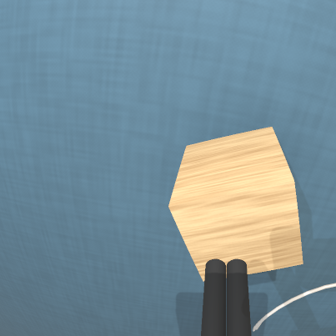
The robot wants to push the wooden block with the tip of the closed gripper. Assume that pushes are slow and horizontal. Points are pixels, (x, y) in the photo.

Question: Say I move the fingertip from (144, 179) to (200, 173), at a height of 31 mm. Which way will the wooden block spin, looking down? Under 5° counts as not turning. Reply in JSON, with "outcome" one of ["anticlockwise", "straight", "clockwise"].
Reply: {"outcome": "clockwise"}
